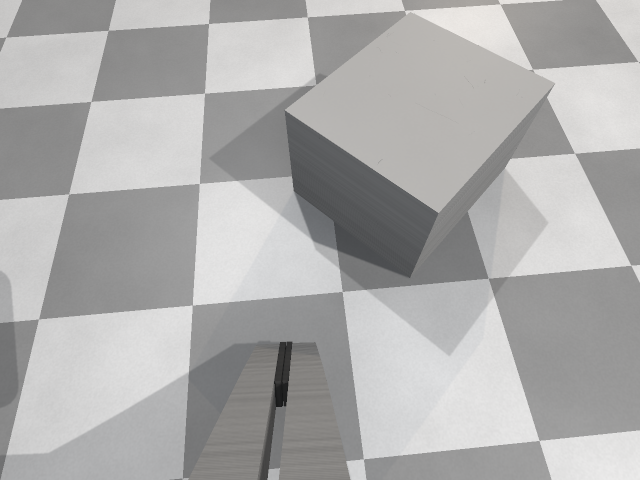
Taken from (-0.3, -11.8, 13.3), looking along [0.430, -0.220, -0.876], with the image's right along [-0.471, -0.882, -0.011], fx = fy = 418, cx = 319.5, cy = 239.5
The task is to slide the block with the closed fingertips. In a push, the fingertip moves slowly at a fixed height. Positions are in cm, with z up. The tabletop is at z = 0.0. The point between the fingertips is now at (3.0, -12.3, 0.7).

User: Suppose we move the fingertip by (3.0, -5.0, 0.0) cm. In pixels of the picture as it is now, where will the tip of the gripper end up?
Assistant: (375, 210)

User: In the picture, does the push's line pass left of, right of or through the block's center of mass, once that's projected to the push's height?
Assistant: Through it

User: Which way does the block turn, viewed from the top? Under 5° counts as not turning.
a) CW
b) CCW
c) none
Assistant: c

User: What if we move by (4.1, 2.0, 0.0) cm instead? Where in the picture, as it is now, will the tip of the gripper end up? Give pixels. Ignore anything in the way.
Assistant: (178, 273)
